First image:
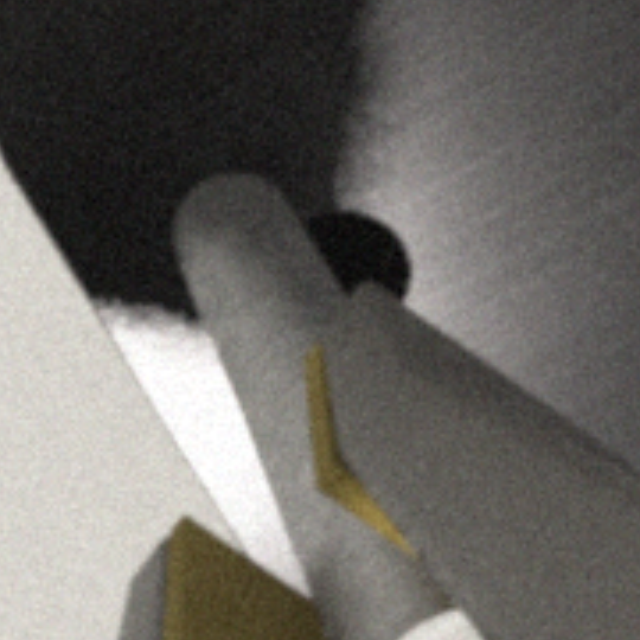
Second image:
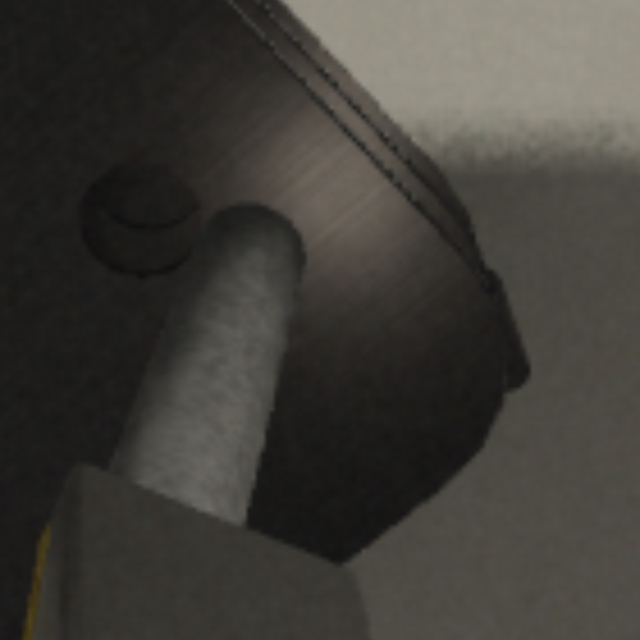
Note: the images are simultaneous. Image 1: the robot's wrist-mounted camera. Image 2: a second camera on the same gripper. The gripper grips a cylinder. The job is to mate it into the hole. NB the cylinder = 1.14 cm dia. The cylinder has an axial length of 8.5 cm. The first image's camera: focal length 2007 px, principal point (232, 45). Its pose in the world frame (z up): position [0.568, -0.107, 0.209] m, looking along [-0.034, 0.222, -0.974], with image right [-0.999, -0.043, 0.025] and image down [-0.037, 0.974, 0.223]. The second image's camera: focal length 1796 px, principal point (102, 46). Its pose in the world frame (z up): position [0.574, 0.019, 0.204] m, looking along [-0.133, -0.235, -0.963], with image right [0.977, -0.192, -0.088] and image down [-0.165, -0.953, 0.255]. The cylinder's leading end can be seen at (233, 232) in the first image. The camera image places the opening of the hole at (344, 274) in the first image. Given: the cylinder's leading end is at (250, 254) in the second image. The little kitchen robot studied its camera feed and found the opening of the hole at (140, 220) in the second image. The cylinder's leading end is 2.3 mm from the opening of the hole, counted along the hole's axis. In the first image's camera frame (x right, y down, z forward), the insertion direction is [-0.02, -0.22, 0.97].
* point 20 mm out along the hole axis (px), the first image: (363, 353)
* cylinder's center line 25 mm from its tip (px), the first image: (278, 322)
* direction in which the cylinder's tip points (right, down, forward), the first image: [-0.15, -0.20, 0.97]
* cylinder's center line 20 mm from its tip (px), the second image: (223, 341)
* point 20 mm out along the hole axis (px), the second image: (125, 294)
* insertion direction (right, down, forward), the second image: [0.09, -0.25, 0.96]
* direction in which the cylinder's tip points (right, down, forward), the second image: [0.20, -0.29, 0.93]
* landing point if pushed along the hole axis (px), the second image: (250, 246)
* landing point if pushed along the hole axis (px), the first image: (233, 224)

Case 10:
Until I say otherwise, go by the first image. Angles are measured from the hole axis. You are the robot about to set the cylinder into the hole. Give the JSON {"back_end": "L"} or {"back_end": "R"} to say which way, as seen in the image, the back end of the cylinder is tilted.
{"back_end": "R"}

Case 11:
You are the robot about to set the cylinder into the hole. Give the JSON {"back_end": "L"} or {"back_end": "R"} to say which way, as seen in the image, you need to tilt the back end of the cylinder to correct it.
{"back_end": "L"}

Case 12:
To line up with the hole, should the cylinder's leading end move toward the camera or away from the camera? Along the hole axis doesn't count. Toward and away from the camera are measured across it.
away

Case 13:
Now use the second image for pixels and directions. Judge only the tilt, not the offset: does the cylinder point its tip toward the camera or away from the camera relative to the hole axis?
toward

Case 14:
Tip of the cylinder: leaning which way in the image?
Right

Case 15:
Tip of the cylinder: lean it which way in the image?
Left
